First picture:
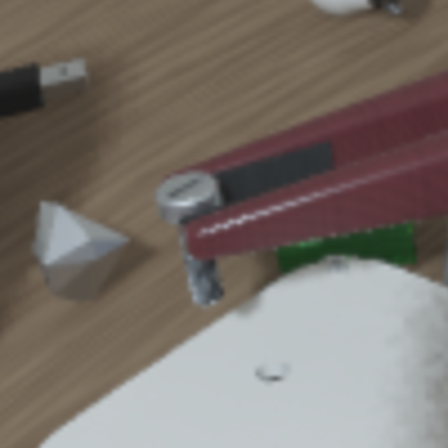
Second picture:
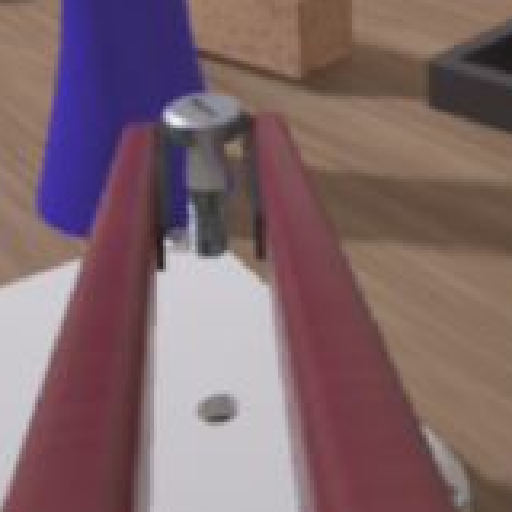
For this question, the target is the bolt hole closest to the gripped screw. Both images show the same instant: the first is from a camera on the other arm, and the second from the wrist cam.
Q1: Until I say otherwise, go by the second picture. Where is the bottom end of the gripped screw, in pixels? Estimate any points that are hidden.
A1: (210, 249)

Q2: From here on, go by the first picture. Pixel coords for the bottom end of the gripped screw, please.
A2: (208, 297)

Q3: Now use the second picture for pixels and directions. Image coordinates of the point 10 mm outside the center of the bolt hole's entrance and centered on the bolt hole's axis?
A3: (215, 334)

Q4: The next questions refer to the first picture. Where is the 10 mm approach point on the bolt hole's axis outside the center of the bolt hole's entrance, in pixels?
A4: (262, 320)

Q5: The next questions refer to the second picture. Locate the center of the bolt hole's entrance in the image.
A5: (218, 408)

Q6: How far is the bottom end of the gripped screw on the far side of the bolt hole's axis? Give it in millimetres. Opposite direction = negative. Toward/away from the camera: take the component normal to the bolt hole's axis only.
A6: 7

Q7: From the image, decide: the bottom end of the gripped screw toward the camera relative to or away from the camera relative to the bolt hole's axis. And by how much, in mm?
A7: away, 7 mm

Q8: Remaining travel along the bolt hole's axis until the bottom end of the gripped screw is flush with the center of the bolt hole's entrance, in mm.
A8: 17 mm

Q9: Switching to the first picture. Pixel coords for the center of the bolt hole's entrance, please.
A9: (272, 371)

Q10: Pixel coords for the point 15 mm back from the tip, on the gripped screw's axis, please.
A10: (190, 212)

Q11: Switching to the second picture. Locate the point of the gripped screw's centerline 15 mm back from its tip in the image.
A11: (205, 139)

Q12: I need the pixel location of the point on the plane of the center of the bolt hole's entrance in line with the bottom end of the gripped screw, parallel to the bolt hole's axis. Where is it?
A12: (217, 370)

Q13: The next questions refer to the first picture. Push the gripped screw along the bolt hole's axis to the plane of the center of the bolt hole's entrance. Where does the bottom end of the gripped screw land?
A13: (228, 385)
